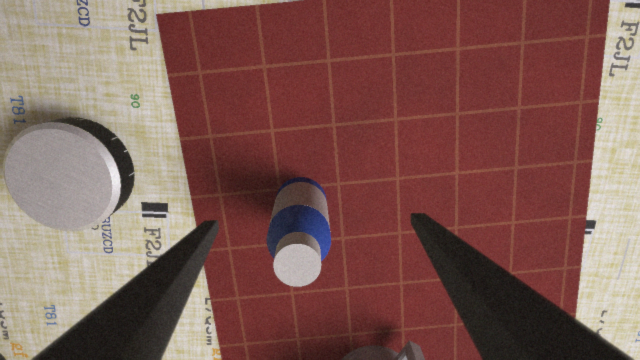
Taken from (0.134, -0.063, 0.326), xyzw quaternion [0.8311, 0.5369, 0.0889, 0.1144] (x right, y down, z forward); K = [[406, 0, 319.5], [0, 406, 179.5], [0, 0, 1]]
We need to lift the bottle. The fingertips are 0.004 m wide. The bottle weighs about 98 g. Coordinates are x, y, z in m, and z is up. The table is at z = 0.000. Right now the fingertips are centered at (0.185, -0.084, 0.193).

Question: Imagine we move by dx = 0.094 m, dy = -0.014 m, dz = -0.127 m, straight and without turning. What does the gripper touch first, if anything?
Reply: The bottle
